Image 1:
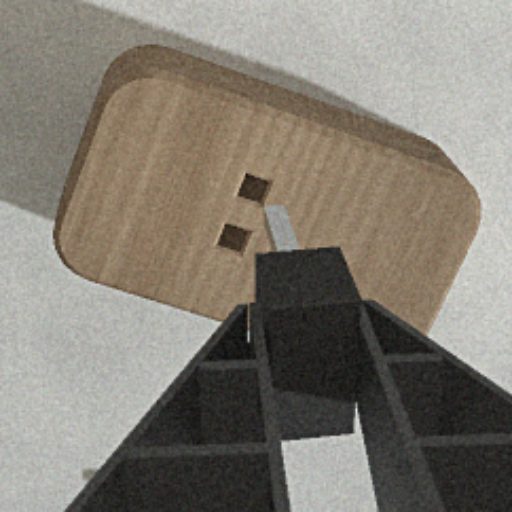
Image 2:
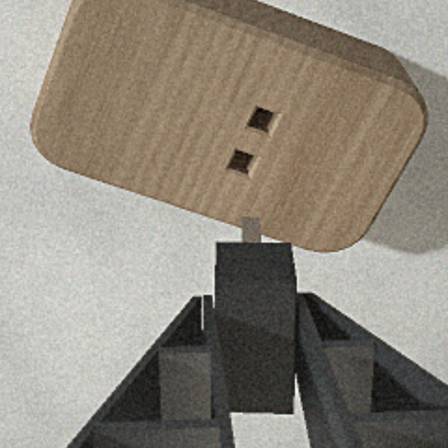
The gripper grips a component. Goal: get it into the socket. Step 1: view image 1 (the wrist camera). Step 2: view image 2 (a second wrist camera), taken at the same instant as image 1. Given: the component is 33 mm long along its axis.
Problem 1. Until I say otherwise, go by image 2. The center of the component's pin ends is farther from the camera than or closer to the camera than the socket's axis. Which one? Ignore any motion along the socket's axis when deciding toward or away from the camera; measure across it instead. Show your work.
Image 2: leading end at (250, 252), socket at (253, 142)
Image 1: leading end at (273, 243), socket at (243, 214)
Let g be the gap along the axis, d the offset away from image 2's camera, and s the offset to the right in image 2
s ≈ -4.1 mm
In image 2 it looks 21.6 mm out along the axis: 0.49 g + 0.87 d + 0.02 s = 21.6
In image 1 it looks 6.0 mm out along the axis: 0.42 g - 0.91 d - 0.02 s = 6.0
Solving: g = 30.7 mm, d = 7.7 mm
Final answer: farther
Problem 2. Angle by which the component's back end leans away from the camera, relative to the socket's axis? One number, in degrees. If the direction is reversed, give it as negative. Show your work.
If it were straight, the component would be seen about 37° from end-on
It's seen about 28° from end-on
Its back end leans 37 - 28 = 9° closer to the camera, so its leading end points farther from the camera
Final answer: -9
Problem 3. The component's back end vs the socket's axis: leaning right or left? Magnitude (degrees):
2 deg left
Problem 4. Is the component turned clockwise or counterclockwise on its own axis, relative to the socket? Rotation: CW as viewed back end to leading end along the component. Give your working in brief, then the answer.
Across its leading end, its midline runs from (241, 252) to (259, 252)
Matched to the socket, that would run from (242, 249) to (258, 255)
So it's rolled about 23° counterclockwise
Final answer: counterclockwise
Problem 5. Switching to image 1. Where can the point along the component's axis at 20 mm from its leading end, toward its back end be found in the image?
(296, 317)
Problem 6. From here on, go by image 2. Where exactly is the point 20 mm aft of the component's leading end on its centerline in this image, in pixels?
(253, 306)
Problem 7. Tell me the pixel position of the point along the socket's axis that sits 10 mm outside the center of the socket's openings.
(256, 164)
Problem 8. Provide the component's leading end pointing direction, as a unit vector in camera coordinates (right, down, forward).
[0.07, -0.27, 0.96]
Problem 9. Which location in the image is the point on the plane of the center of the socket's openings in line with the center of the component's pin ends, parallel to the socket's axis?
(239, 173)
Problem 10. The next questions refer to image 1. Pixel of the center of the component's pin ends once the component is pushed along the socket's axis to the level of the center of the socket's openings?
(256, 177)
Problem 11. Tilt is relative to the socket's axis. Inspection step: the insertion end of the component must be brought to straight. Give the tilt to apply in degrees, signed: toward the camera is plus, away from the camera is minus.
-9°
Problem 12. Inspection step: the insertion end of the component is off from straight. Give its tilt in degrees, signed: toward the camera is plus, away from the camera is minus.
9°
